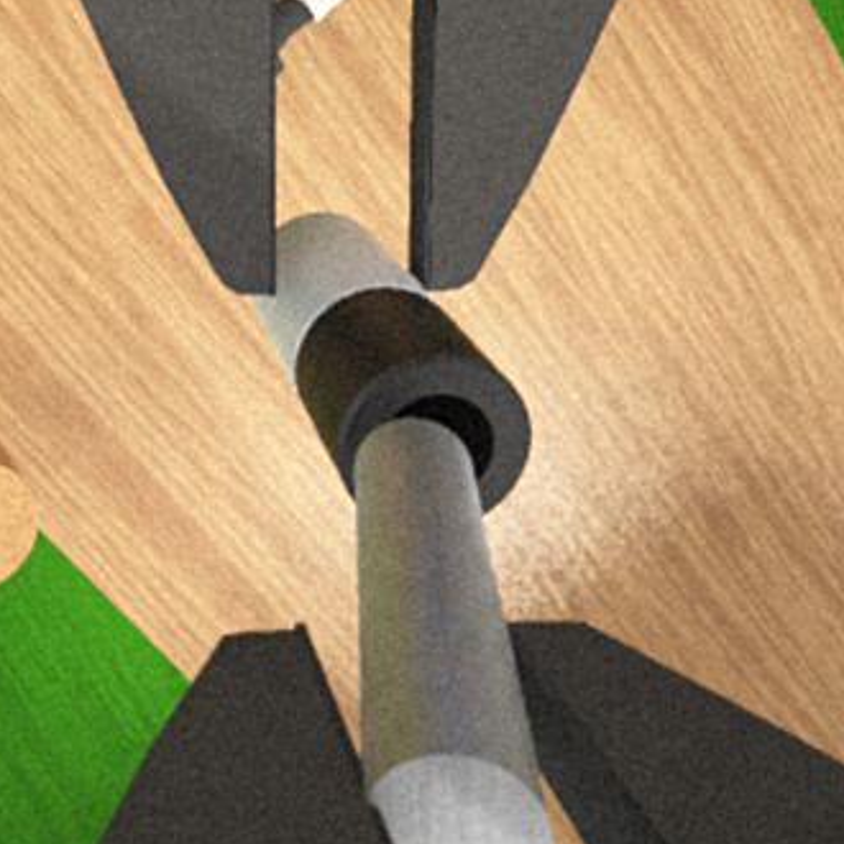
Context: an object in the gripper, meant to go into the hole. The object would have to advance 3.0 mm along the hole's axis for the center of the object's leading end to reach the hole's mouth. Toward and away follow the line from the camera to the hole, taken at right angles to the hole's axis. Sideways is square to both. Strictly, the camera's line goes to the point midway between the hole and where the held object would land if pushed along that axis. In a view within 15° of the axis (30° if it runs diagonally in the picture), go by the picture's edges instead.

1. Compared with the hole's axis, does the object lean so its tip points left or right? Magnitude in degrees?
right, 12°
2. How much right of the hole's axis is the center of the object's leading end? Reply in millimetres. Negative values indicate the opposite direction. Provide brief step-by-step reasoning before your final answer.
Tip at (412, 470), hole at (436, 448)
Gap along the axis ≈ 3.0 mm
Pushed straight in, it lands at (399, 449)
Its miss has a component of 31.4 px left
Scale that way ≈ 14.33 px/mm
Offset = 31.4 / 14.33 = 2.2 mm
=> -2.2
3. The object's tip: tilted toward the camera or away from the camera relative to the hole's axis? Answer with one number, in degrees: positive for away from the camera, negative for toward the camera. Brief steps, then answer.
Tip at (412, 470)
30 mm back along its center line: (451, 793)
If it were straight, that would be at (627, 807)
The difference has a component of 81.0 px toward the camera
At about 18.82 px/mm, that's 81.0 / 18.82 = 4.3 mm
Its tail end leans asin(4.3 / 30) = 8° that way, so its tip points away from the camera
=> 8
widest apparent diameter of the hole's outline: 120 px
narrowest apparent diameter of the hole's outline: 105 px
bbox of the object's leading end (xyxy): [355, 418, 471, 521]
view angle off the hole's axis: 33°
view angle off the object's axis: 27°
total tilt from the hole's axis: 14°
